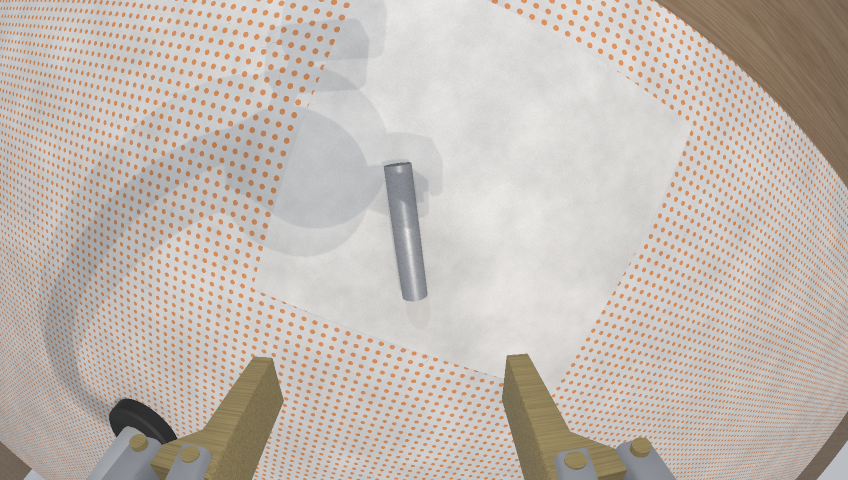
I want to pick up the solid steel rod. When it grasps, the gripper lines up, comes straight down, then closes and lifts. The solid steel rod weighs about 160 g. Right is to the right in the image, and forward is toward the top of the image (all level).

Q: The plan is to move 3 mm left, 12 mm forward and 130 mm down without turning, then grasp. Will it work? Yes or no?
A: No

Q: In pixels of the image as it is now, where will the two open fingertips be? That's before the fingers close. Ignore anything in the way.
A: (342, 224) and (454, 221)

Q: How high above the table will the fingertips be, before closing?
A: 26 mm

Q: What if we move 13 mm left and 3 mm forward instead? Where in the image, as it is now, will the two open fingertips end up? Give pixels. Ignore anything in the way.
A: (239, 369) and (461, 373)

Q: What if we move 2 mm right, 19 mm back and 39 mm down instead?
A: (320, 359) and (485, 356)

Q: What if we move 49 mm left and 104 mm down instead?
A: (257, 258) and (372, 256)

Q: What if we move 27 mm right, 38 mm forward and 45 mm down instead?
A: (375, 217) and (556, 213)

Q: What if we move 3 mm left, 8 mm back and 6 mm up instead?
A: (268, 411) and (493, 412)

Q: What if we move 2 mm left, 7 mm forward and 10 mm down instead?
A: (278, 344) and (494, 342)
